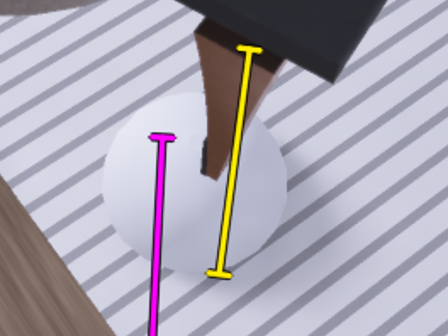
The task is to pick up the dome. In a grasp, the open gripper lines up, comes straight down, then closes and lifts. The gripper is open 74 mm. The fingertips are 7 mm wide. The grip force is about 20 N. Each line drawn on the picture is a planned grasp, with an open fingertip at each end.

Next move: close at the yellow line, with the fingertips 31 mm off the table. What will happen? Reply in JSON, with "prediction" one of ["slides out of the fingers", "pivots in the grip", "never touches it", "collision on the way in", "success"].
{"prediction": "never touches it"}
